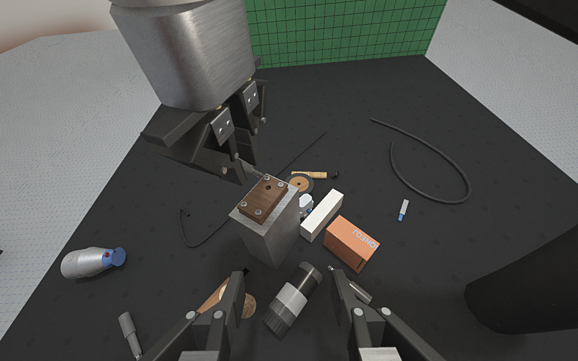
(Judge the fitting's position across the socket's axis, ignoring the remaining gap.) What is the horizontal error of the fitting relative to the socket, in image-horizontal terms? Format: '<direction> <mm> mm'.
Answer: left 2.8 mm
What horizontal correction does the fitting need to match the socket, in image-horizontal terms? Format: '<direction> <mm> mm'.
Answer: right 2.8 mm
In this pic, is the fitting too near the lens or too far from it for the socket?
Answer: Too far
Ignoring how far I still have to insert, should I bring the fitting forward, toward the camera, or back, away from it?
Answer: I should bring it forward.
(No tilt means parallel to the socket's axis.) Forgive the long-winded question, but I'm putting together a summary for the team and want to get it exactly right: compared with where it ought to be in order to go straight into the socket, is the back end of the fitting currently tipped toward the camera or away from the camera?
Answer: Toward
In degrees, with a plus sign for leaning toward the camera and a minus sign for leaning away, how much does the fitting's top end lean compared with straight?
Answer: +22°
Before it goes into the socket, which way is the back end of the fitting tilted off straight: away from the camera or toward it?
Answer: The back end is tilted 22° toward the camera.
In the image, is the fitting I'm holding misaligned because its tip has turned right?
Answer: Yes
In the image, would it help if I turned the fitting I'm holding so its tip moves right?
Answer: No
